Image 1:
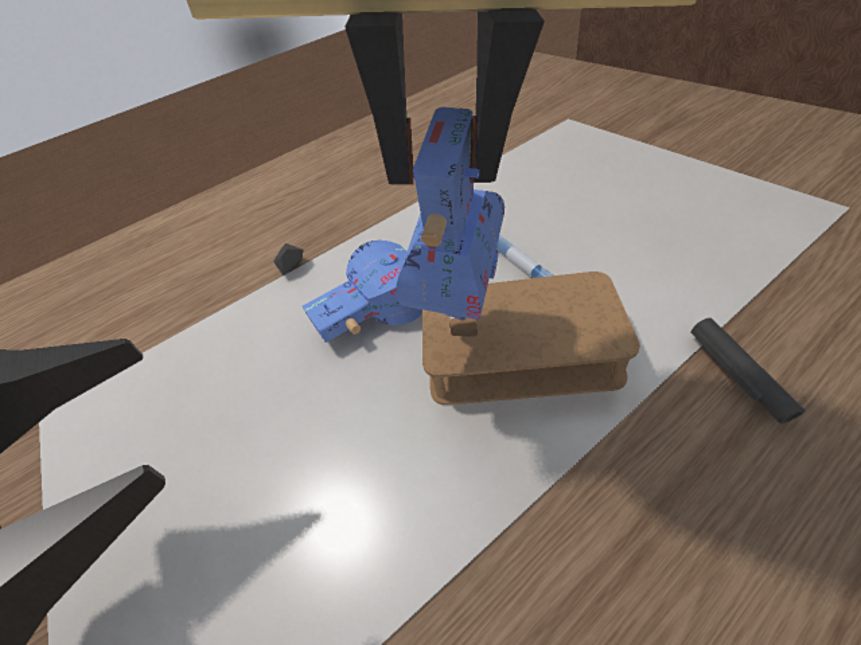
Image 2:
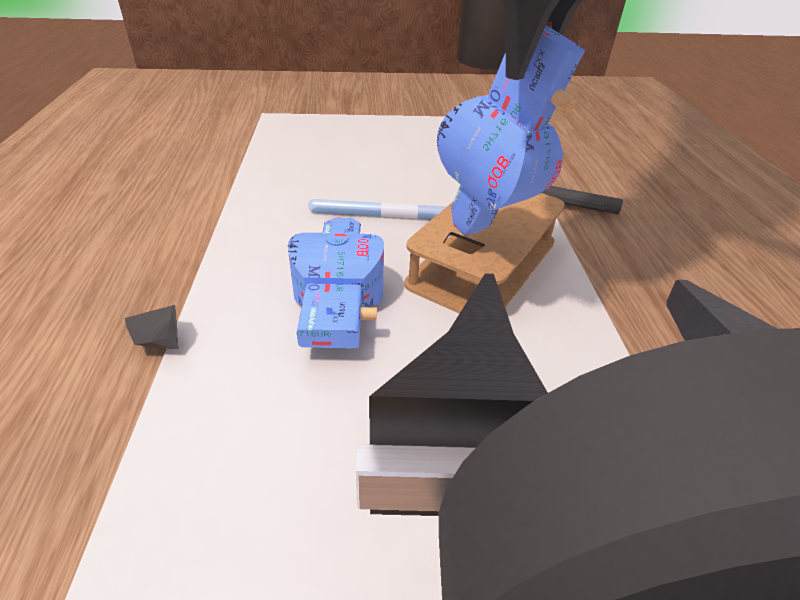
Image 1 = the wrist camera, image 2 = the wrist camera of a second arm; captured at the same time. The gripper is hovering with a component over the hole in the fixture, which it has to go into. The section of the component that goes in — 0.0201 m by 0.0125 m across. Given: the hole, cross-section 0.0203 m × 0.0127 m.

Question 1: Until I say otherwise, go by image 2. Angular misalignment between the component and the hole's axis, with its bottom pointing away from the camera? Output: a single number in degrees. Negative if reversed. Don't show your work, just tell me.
3
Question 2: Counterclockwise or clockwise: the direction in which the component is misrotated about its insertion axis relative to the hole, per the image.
clockwise
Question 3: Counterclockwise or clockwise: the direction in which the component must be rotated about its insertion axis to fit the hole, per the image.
counterclockwise
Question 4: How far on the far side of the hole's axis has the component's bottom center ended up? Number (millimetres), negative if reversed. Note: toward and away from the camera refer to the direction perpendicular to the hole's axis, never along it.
-1.6
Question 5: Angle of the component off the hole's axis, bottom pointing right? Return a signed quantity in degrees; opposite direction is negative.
-14
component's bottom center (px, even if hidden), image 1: (457, 308)
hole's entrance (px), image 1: (463, 321)
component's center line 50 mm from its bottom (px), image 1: (452, 241)
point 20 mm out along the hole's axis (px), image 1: (459, 292)
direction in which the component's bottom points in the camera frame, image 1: [0.10, 0.45, 0.89]
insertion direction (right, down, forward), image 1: [0.15, 0.65, 0.75]
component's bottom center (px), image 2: (463, 228)
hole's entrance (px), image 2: (462, 243)
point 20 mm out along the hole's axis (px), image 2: (467, 208)
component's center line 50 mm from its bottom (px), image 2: (504, 138)
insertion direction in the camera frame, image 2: [-0.04, 0.76, 0.65]
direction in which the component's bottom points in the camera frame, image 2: [-0.26, 0.67, 0.70]
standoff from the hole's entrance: 9.7 mm
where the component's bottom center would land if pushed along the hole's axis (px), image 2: (461, 245)
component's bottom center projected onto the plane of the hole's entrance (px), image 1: (459, 321)
